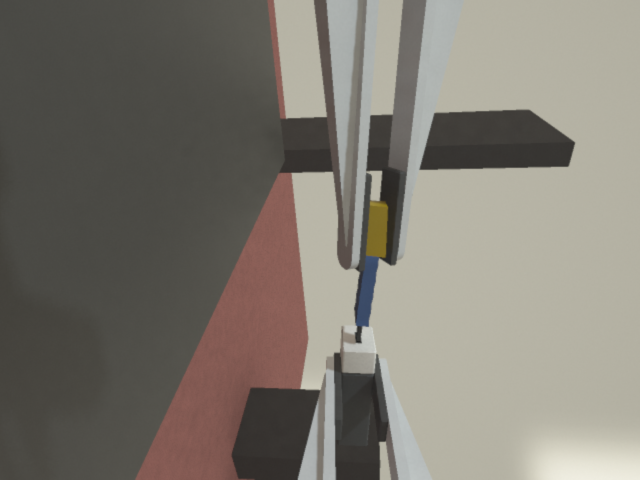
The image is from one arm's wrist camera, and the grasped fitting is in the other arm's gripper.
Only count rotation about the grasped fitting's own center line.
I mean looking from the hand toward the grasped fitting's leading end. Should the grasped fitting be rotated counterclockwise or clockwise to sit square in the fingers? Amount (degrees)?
Counterclockwise, 29°
